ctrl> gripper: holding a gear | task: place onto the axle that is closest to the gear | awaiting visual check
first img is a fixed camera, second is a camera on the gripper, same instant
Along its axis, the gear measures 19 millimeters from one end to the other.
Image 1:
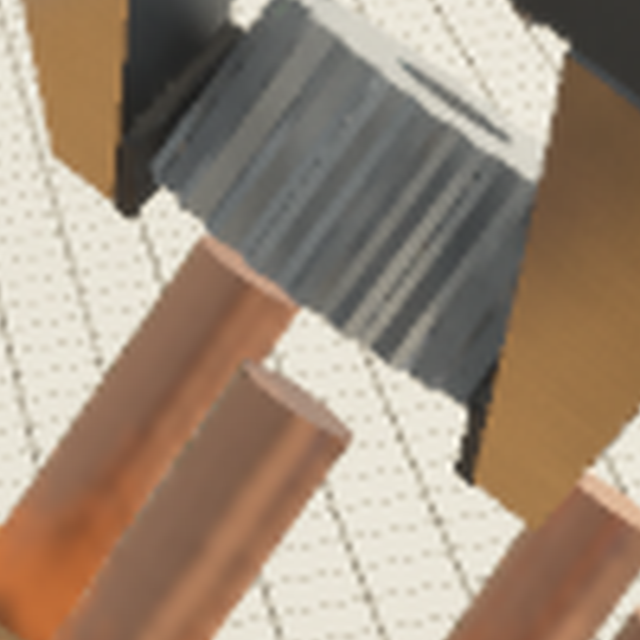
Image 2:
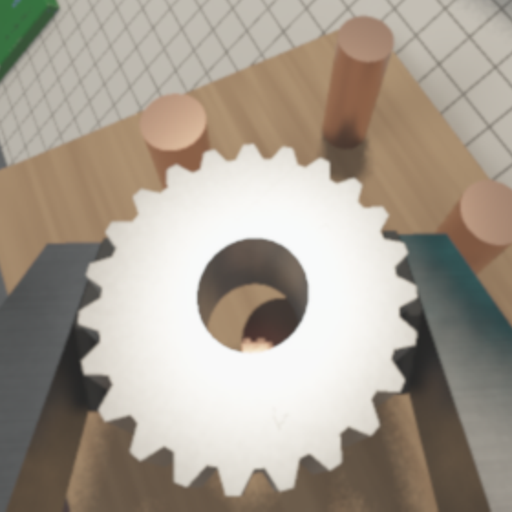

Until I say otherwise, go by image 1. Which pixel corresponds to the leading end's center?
(321, 285)
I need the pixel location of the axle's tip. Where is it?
(298, 399)
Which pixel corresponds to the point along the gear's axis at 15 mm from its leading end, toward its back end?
(426, 141)
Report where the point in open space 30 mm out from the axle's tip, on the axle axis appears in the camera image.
(501, 107)
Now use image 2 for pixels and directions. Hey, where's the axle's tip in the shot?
(280, 338)
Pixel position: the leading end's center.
(253, 331)
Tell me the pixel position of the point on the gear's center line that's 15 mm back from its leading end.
(253, 302)
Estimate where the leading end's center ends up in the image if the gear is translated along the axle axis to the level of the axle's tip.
(254, 342)
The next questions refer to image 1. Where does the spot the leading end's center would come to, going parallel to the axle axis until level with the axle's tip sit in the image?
(261, 372)
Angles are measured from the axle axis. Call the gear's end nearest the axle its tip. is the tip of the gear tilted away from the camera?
no
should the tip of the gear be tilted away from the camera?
yes
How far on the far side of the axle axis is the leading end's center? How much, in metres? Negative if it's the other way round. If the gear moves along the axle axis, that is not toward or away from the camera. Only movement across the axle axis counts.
+0.0004
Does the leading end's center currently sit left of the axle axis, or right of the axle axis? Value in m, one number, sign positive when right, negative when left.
-0.0038
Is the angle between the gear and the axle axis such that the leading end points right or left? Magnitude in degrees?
Left, 1°
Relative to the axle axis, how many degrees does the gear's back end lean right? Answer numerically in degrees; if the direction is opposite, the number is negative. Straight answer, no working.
+1
